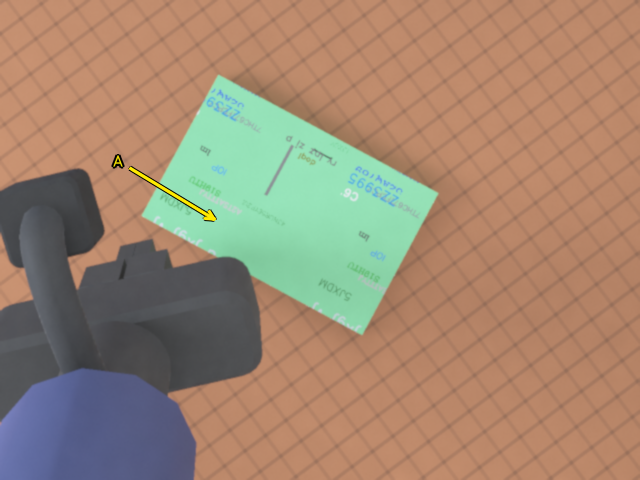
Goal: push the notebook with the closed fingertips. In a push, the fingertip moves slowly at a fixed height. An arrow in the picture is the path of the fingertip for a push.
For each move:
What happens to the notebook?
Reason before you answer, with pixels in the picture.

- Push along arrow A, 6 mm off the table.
Center of mass: (290, 205)
Path: (130, 168) to (213, 219)
Looking along the push, its line passes 28 mm right of the center of mass.
Pushing on the right turns it counterclockwise.
Answer: It slides, and turns counterclockwise by about 15° (seen from above).
